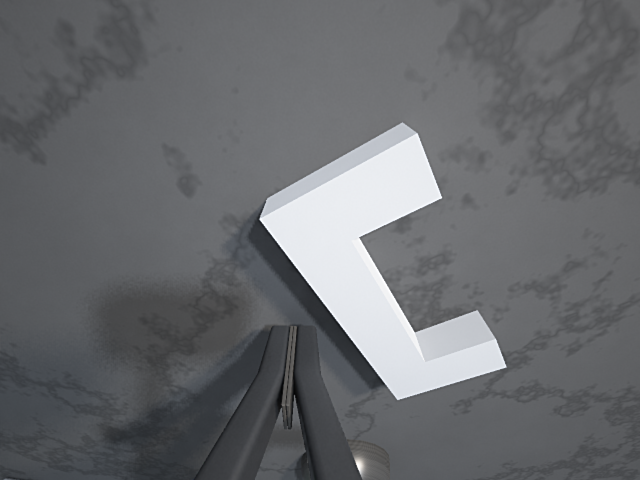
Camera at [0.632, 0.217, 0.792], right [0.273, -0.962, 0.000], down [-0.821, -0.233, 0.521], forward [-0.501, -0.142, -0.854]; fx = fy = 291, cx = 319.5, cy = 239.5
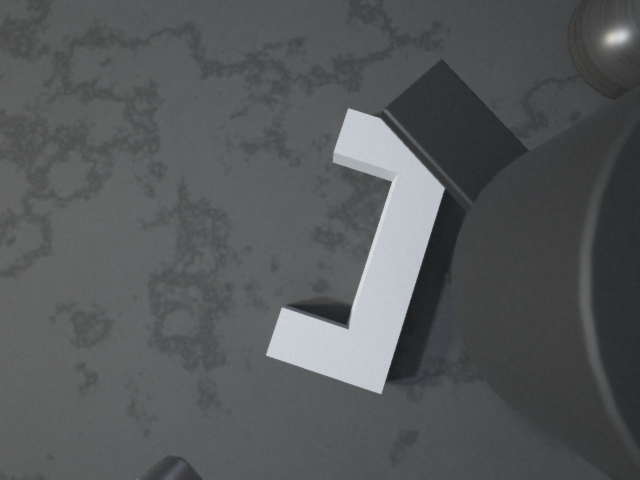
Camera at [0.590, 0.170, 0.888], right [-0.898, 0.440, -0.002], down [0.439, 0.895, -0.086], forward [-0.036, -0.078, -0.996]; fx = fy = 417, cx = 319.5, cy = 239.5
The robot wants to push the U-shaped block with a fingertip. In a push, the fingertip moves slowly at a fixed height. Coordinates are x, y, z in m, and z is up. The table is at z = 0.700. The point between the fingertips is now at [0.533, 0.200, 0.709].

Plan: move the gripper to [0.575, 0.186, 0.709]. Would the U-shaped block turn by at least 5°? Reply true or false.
true

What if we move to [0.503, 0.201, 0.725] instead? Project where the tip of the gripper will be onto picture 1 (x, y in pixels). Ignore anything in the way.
[271, 415]
